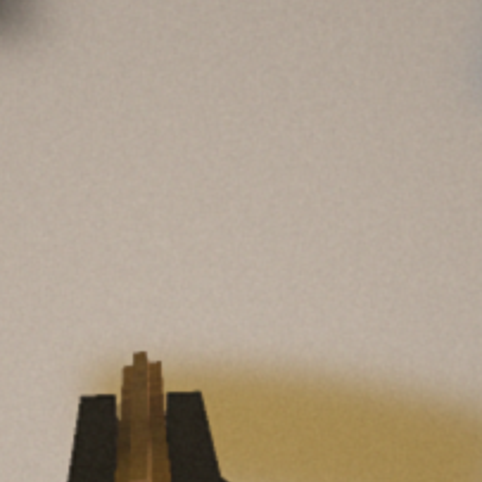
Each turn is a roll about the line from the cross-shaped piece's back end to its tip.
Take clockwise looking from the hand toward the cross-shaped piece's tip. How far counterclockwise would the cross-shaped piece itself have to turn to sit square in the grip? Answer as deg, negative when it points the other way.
-7
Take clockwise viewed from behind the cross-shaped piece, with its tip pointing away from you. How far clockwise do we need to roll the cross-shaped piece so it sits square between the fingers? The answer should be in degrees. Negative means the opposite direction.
+7
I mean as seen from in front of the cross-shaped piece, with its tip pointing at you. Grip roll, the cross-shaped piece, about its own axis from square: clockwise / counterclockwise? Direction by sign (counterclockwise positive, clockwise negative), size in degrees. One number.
-7
